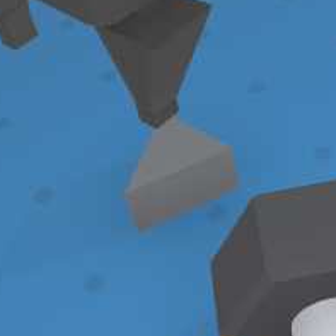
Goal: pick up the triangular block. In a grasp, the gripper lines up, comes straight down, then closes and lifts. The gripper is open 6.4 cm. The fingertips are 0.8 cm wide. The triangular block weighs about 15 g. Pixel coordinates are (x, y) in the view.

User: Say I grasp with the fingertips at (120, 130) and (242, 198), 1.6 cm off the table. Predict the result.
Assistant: It's held firmly, and lifts cleanly.
